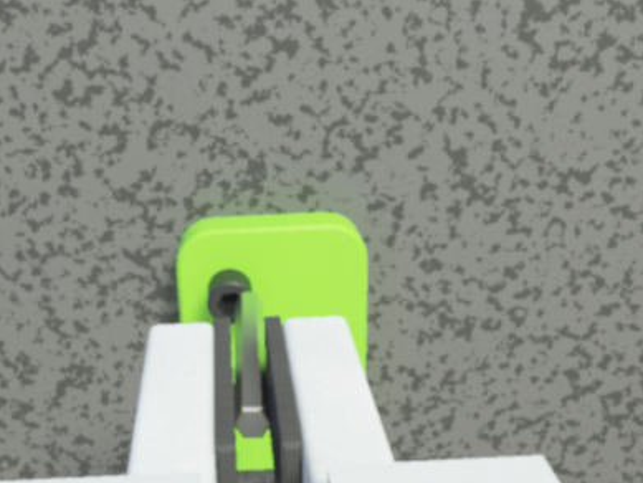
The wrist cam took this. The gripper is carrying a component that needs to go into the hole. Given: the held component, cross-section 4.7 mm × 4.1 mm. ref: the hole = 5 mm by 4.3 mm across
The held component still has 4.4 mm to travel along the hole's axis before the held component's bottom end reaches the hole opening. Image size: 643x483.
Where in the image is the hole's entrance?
[230, 304]

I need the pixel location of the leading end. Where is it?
[249, 302]

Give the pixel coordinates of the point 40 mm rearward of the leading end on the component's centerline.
[252, 404]

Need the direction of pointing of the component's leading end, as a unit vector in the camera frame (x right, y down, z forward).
[0.02, -0.26, 0.97]

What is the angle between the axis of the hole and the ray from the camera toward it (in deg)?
25°

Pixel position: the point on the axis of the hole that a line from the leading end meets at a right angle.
[231, 314]

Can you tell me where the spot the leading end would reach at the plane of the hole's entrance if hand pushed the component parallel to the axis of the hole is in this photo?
[248, 292]

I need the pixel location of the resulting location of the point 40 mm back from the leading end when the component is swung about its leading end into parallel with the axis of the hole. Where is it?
[262, 432]

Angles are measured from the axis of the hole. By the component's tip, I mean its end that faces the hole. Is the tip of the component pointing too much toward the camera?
No

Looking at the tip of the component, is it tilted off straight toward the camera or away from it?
Away

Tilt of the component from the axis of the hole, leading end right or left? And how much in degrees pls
right, 1°

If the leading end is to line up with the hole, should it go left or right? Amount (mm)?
left, 3 mm

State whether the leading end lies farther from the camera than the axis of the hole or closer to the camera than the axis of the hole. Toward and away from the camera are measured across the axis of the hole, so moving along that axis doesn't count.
closer

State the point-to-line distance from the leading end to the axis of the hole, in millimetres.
4 mm
